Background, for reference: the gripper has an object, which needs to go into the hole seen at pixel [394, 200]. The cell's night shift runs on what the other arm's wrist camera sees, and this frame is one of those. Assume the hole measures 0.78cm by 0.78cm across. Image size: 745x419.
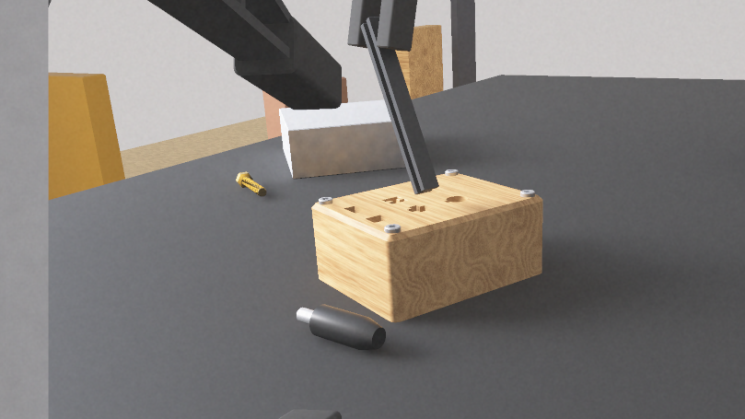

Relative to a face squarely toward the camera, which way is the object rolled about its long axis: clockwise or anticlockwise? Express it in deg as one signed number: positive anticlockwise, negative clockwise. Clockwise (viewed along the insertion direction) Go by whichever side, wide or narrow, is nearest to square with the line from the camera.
34.9
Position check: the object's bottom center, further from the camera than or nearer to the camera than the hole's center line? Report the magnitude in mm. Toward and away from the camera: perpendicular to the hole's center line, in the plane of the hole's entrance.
Nearer, 17.2 mm
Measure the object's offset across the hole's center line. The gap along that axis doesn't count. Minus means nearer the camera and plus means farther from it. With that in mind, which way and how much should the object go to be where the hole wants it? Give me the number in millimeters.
+17.2 mm
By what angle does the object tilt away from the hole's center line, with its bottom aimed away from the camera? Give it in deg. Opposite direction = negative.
-22.0
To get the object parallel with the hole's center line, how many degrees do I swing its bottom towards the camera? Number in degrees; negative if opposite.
-22.0
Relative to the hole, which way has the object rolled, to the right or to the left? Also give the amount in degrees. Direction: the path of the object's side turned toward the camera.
Right, 0.6°
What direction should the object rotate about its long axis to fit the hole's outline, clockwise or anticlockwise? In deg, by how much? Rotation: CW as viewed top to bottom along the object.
Clockwise, 0.6°
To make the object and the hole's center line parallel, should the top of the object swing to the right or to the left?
Right
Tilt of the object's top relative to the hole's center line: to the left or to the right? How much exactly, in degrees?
Left, 15.0°
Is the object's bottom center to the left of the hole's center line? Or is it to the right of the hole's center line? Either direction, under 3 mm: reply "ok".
Right
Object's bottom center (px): (427, 191)
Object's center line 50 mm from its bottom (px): (389, 74)
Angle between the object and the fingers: 29.4°
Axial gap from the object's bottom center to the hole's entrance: 8.0 mm
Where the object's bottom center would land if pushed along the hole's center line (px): (428, 210)
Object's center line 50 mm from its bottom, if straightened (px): (422, 64)
